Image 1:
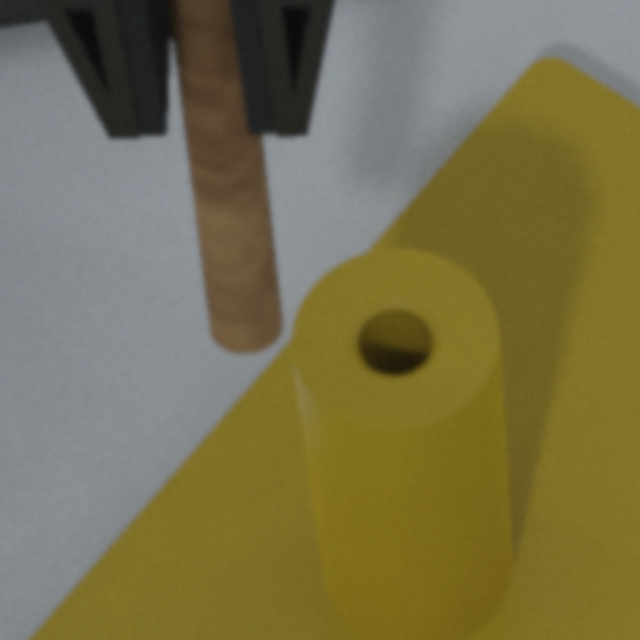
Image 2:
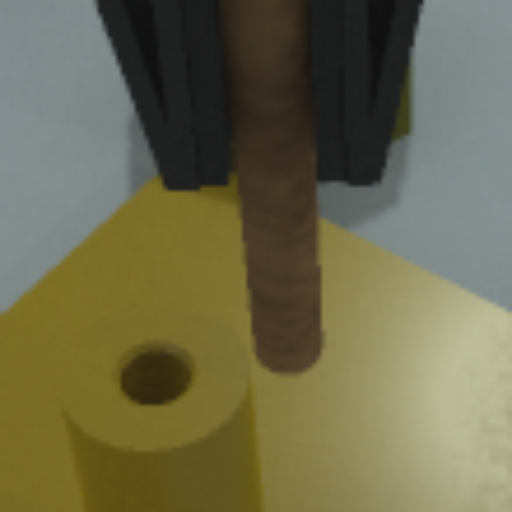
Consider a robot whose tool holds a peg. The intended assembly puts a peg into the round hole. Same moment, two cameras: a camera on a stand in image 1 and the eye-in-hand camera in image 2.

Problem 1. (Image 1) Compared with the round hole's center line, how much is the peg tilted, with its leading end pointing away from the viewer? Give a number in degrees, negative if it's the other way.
-11.4
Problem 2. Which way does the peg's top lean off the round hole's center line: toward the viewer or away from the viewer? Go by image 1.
away
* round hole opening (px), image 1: (395, 338)
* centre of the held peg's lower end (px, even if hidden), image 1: (246, 329)
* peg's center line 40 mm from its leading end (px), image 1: (211, 28)
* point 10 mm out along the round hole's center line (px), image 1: (389, 285)
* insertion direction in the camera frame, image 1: [0.01, 0.45, 0.89]
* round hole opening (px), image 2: (154, 373)
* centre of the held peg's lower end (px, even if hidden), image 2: (288, 346)
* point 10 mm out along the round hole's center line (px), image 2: (144, 307)
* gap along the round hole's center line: 2.9 mm
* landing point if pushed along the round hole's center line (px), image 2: (289, 365)
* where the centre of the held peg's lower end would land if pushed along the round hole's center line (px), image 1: (249, 344)
